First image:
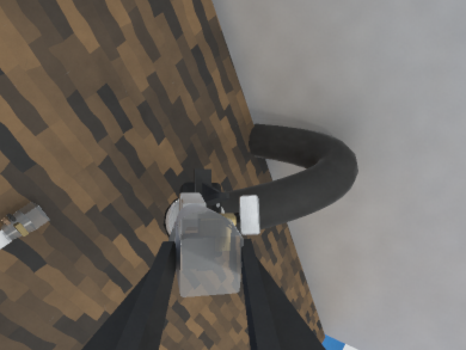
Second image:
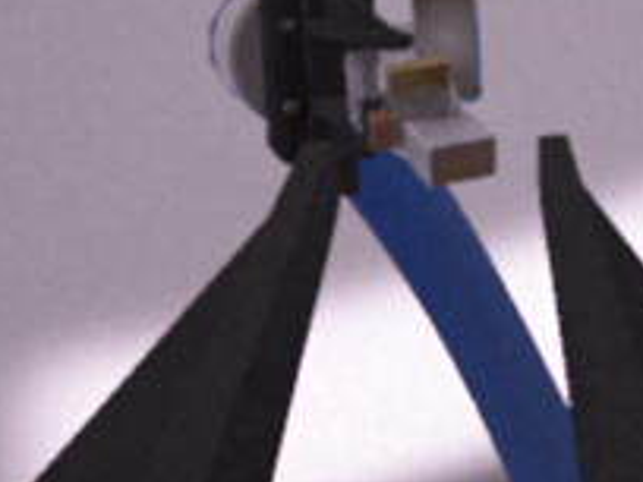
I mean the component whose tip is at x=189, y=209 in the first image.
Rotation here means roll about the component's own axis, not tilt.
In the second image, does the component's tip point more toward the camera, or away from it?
Toward
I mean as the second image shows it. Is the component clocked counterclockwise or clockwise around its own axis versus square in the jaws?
Counterclockwise
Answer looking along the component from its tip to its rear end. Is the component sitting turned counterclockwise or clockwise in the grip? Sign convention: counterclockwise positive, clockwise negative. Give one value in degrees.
5
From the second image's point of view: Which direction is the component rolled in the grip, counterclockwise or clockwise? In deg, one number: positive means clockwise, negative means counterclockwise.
-5
